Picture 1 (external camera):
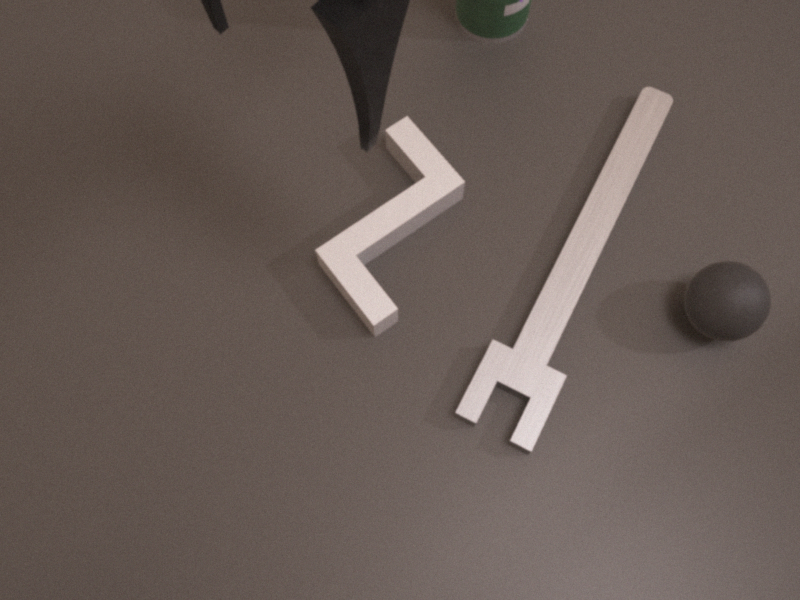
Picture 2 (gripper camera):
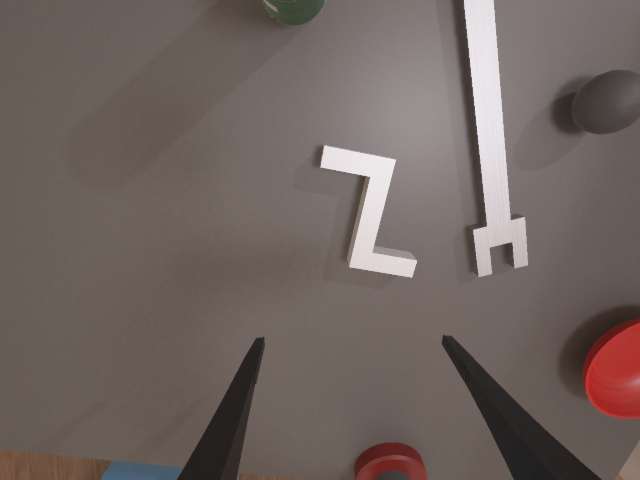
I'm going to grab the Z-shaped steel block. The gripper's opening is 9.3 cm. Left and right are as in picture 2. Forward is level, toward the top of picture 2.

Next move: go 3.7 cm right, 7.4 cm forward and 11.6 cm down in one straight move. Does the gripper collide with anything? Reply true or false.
false
